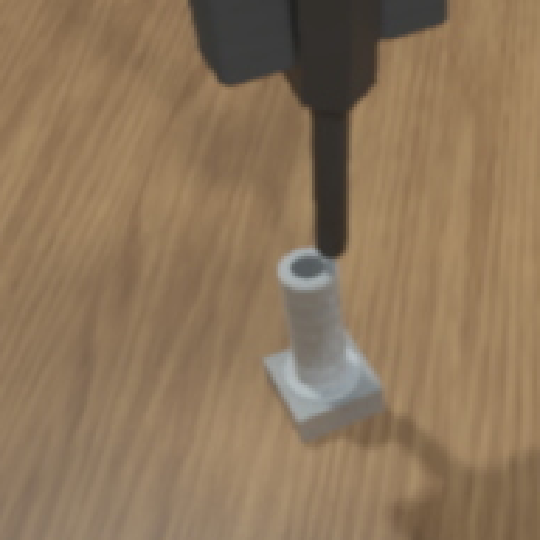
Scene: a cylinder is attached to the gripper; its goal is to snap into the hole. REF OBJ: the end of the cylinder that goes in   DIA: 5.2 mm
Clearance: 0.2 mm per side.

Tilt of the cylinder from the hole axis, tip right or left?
left
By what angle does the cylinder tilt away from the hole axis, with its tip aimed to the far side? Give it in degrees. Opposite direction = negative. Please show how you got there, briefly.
Tip at (331, 245)
30 mm back along its center line: (329, 91)
If it were straight, that would be at (311, 62)
The difference has a component of 26.2 px to the near side
At about 4.56 px/mm, that's 26.2 / 4.56 = 5.7 mm
Its top leans asin(5.7 / 30) = 11° that way, so its tip points to the far side
So: 11
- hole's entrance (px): (307, 266)
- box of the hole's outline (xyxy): [290, 254, 325, 279]
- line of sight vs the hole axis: 48 degrees
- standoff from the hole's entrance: 3.4 mm
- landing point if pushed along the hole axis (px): (333, 262)
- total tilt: 12 degrees
